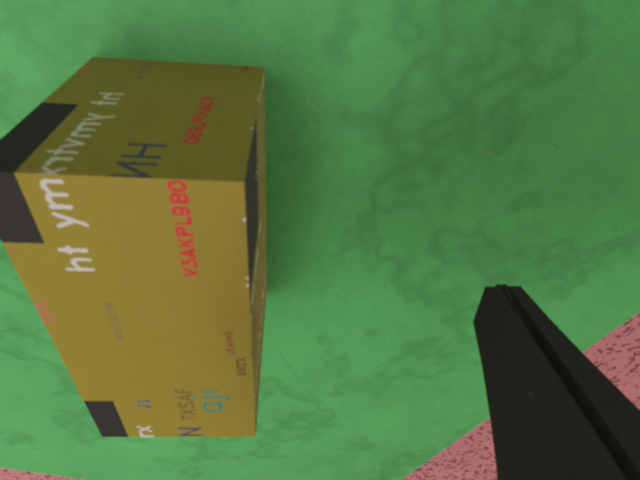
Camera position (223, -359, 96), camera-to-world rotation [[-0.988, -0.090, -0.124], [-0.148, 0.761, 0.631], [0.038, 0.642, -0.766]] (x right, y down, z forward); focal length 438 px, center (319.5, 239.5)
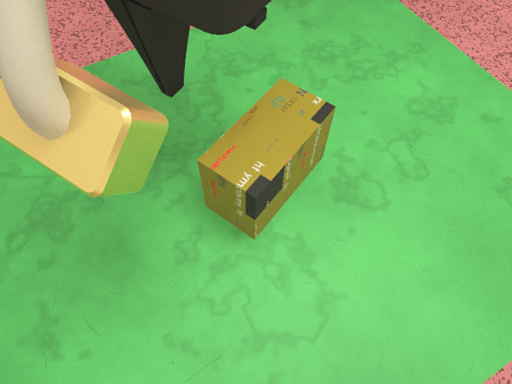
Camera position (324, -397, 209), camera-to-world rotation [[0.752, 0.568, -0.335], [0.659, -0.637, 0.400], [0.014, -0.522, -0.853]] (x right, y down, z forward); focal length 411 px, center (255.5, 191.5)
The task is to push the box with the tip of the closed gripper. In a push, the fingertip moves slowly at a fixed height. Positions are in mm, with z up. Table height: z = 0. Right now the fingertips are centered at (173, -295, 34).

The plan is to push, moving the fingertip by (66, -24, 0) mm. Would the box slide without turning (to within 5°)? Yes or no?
No
